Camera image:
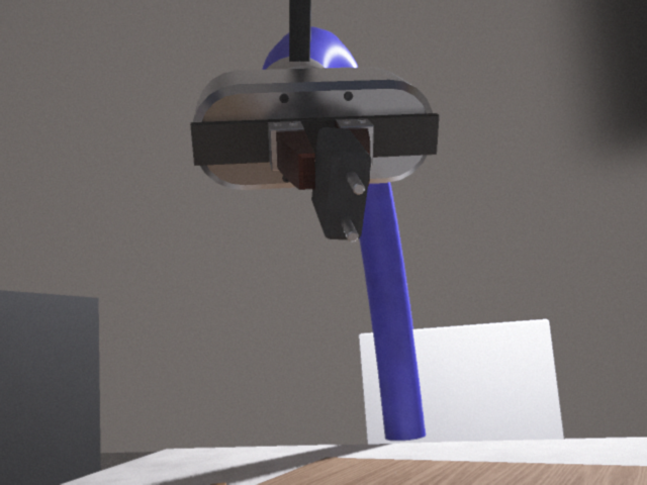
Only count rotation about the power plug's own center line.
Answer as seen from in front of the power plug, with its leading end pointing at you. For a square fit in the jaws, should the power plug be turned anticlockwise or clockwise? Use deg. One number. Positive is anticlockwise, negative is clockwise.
6

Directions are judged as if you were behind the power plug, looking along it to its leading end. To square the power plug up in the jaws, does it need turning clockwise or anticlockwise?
Clockwise
